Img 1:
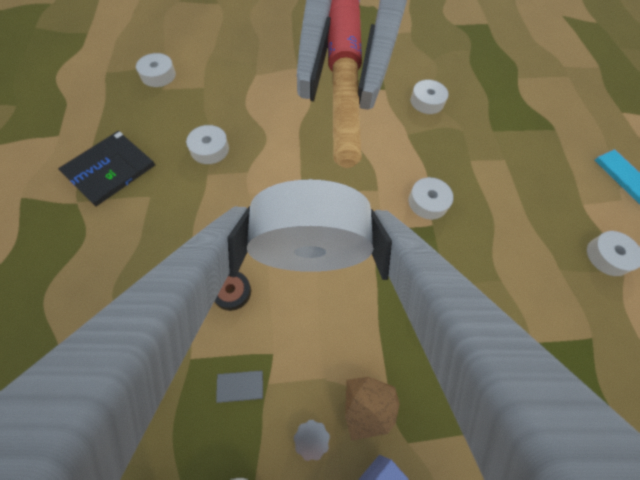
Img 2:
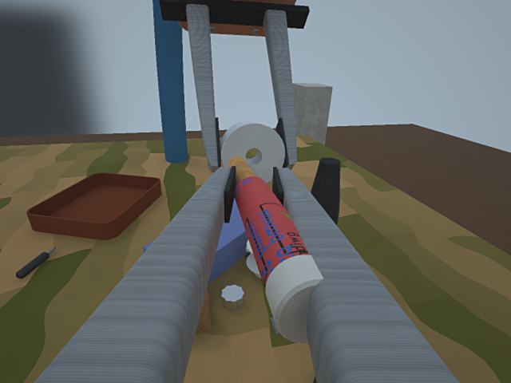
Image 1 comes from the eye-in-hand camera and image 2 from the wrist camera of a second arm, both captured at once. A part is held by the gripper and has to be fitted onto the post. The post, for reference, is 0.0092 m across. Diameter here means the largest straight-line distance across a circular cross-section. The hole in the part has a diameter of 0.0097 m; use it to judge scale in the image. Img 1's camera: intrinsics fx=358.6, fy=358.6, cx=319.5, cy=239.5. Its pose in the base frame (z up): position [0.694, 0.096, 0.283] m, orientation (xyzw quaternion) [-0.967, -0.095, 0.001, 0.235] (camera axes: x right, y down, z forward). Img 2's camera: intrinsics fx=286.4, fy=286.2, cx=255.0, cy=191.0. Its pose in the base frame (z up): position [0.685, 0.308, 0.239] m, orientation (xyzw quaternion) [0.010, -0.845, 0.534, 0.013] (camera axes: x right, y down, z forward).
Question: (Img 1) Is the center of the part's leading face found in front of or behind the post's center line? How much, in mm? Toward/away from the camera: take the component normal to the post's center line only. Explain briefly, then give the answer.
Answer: Img 1: leading end at (310, 211), post at (347, 163)
Img 2: leading end at (253, 156), post at (236, 164)
Let g be the gap along the axis, d the offset away from img 1's camera, and s the offset to the right in img 1
s ≈ -11.9 mm
In img 1 it looks 14.1 mm out along the axis: 0.84 g + 0.54 d + 0.03 s = 14.1
In img 2 it looks -0.5 mm out along the axis: 0.27 g - 0.83 d + 0.48 s = -0.5
Solving: g = 17.6 mm, d = -0.6 mm
Final answer: 0.6 mm in front
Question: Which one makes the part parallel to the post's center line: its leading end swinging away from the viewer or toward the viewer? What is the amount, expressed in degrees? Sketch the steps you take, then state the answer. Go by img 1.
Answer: Leading end at (310, 211)
10 mm back along its center line: (310, 241)
If it were straight, that would be at (310, 241)
The difference has a component of 0.5 px toward the viewer
At about 1.18 px/mm, that's 0.5 / 1.18 = 0.4 mm
Its tail end leans asin(0.4 / 10) = 2° that way, so its leading end points away from the viewer
Final answer: 2° toward
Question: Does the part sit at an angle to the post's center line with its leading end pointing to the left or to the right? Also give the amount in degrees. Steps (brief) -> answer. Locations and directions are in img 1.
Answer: Leading end at (310, 211)
10 mm back along its center line: (310, 241)
If it were straight, that would be at (310, 241)
The difference has a component of 0.4 px to the right
At about 3.33 px/mm, that's 0.4 / 3.33 = 0.1 mm
Its tail end leans asin(0.1 / 10) = 1° that way, so its leading end points to the left
Final answer: 1° left
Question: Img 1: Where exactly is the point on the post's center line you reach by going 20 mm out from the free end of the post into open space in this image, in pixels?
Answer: (348, 219)
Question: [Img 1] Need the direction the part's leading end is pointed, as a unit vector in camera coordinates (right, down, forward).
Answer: [0.00, -0.92, 0.39]
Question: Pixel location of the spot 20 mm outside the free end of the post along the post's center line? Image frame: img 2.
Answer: (232, 155)
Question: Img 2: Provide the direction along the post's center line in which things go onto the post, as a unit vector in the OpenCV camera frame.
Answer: [0.18, 0.33, -0.93]
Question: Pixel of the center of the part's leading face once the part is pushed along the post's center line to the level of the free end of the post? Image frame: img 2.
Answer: (260, 163)
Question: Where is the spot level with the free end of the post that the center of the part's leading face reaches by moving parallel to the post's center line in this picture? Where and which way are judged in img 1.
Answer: (311, 162)
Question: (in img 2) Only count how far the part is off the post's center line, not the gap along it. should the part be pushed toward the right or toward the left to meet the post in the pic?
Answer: toward the left
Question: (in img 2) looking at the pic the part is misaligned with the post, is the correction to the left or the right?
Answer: to the left
